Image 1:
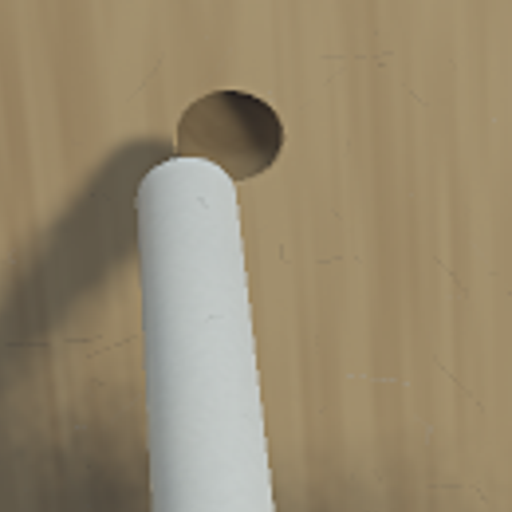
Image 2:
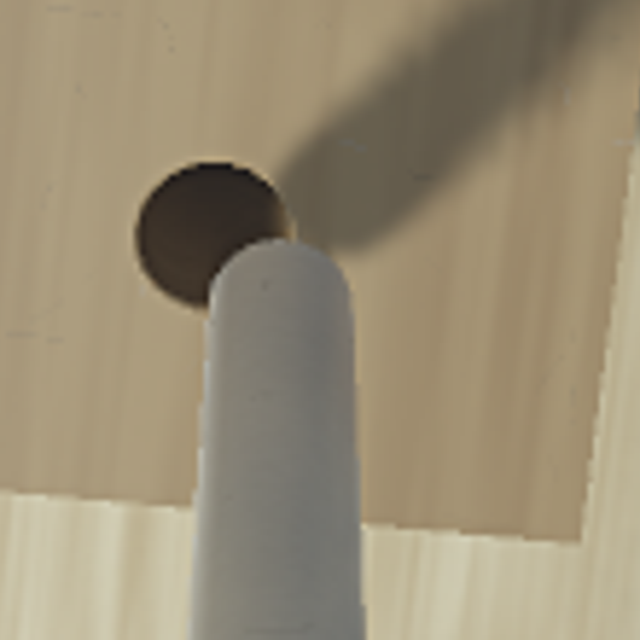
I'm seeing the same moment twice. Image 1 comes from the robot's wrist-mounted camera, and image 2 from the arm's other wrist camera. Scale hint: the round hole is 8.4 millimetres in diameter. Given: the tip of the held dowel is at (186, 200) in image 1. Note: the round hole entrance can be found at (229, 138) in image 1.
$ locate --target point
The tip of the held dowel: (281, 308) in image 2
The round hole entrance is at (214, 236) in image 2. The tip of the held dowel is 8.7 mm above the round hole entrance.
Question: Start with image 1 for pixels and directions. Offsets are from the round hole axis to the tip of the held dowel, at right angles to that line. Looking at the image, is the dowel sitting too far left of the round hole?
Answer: Yes

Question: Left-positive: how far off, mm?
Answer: 3.3 mm

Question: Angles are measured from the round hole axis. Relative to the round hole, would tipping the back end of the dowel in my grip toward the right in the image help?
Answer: No

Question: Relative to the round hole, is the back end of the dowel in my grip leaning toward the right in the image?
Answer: Yes

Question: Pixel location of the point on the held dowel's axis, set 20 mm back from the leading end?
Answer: (200, 364)

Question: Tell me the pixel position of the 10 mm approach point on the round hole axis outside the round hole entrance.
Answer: (230, 208)

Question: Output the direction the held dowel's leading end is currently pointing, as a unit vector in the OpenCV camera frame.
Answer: [-0.06, -0.39, 0.92]

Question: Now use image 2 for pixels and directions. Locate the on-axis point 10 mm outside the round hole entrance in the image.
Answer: (219, 310)

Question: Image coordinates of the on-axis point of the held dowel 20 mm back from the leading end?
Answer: (278, 474)

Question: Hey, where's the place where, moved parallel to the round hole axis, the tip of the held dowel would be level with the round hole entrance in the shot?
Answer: (273, 244)

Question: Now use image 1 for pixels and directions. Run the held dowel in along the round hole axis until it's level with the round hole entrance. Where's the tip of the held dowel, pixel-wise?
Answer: (187, 139)
